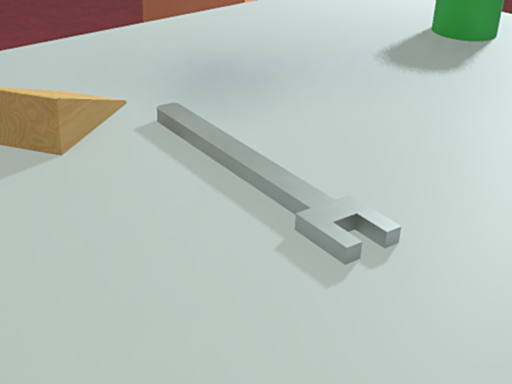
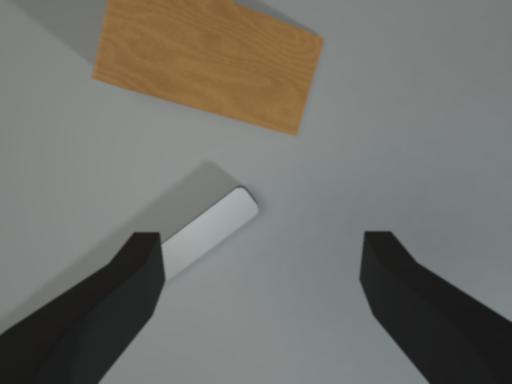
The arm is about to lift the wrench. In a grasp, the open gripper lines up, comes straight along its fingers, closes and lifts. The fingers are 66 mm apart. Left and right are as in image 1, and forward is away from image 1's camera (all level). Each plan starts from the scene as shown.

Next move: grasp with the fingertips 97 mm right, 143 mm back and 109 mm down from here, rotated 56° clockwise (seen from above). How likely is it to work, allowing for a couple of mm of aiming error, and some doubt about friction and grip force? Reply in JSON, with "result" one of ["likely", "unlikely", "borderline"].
{"result": "borderline"}

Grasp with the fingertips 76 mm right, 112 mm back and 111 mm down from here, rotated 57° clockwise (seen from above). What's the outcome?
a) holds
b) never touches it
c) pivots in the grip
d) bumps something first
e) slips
a

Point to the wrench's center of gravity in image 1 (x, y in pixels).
(262, 173)

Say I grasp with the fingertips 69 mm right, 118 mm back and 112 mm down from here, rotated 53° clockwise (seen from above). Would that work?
Yes

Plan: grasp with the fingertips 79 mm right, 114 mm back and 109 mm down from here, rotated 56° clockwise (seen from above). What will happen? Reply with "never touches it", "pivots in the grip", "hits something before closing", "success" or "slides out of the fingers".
success

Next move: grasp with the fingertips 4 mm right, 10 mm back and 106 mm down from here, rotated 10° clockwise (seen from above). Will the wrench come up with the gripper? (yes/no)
no

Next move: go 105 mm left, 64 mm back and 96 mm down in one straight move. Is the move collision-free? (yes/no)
no

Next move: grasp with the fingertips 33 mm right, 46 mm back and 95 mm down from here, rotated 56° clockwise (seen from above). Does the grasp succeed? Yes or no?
No

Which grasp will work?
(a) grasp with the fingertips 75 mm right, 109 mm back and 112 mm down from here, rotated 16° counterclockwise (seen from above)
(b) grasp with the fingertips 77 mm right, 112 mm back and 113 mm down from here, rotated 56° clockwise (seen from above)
(b)

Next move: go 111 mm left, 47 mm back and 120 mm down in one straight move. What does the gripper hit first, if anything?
The wooden wedge

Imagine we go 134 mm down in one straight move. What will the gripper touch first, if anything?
The wrench

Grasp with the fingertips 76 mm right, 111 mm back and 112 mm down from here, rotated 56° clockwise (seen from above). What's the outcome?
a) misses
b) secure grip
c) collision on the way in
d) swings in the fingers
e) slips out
b

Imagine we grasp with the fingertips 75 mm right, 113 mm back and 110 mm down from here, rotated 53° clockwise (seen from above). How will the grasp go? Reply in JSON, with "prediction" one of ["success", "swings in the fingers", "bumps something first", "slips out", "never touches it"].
{"prediction": "success"}
